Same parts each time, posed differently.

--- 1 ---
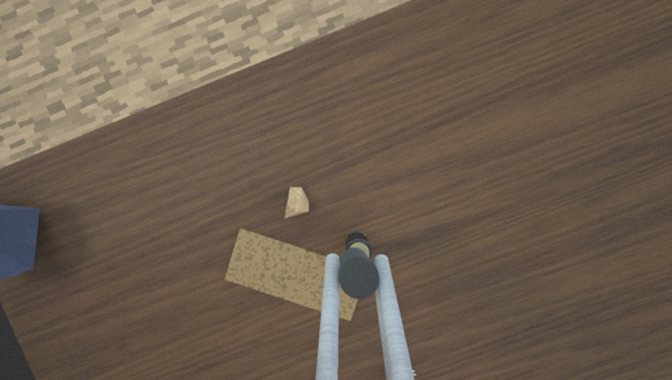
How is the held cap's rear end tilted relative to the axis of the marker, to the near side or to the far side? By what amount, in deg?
11° to the near side
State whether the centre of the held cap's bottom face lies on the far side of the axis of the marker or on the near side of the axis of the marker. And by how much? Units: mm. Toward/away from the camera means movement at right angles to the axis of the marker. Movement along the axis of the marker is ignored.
1 mm to the near side
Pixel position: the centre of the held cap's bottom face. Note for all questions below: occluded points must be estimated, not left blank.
(354, 261)
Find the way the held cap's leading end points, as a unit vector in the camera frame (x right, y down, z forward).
[0.03, 0.15, 0.99]

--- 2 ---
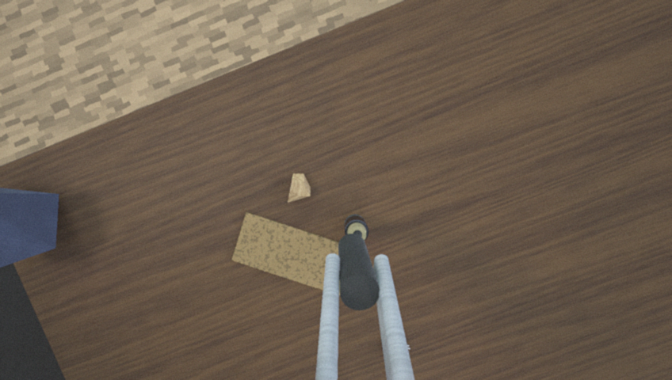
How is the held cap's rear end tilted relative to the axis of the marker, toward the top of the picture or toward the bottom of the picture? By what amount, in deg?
7° down
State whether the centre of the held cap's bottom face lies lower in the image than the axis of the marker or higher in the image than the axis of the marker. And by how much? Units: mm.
1 mm lower
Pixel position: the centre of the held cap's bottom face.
(351, 246)
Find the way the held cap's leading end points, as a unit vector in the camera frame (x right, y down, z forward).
[-0.01, -0.17, 0.99]

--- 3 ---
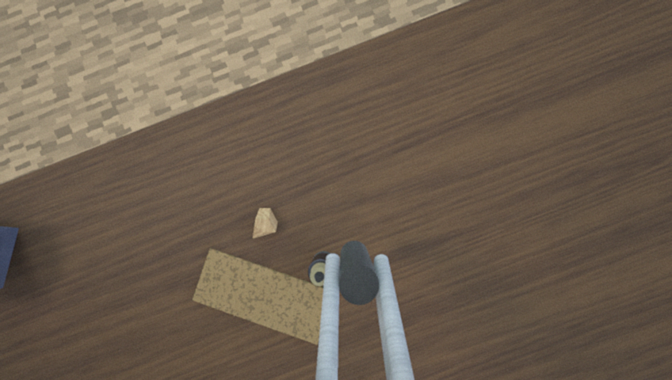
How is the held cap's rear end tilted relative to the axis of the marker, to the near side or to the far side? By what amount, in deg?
2° to the far side
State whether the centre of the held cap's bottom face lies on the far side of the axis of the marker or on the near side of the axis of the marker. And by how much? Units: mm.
21 mm to the near side
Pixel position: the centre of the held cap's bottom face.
(354, 254)
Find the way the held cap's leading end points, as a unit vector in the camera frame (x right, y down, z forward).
[0.03, 0.00, 1.00]

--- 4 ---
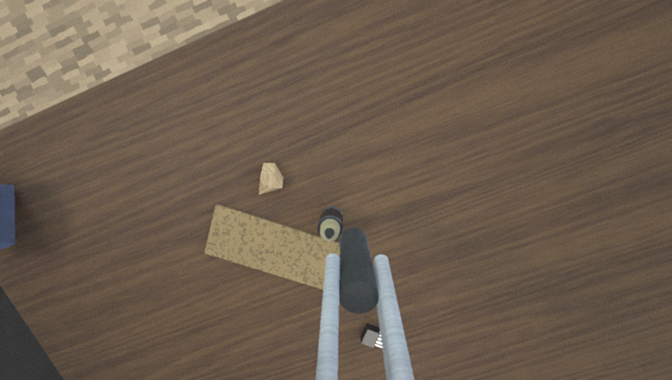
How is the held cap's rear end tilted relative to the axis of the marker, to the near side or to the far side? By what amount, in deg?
8° to the far side
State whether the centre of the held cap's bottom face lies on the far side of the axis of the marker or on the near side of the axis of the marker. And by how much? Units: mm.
1 mm to the near side
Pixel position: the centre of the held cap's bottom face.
(353, 240)
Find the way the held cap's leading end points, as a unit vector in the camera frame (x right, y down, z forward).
[0.02, -0.31, 0.95]

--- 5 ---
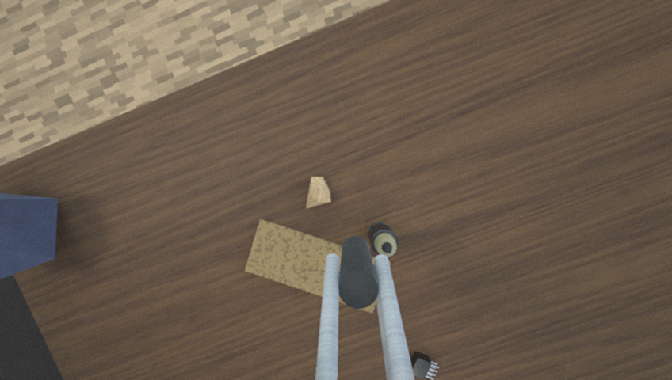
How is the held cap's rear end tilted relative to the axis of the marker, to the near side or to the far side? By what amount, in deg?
1° to the far side
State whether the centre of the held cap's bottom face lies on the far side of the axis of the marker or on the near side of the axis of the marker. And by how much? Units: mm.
7 mm to the near side
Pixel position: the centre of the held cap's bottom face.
(355, 249)
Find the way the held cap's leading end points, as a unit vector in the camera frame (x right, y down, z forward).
[0.06, -0.11, 0.99]

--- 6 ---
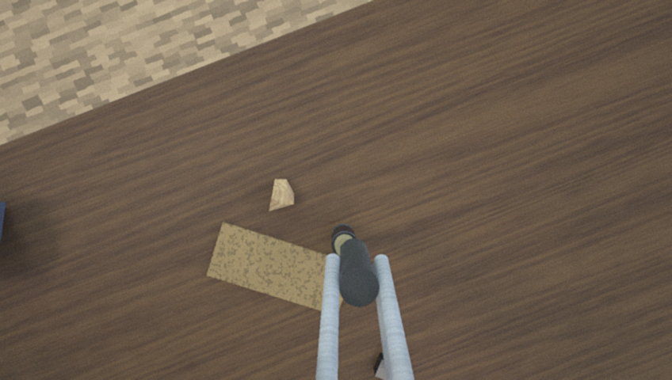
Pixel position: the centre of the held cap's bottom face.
(353, 251)
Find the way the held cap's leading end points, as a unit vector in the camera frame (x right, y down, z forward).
[0.02, -0.05, 1.00]
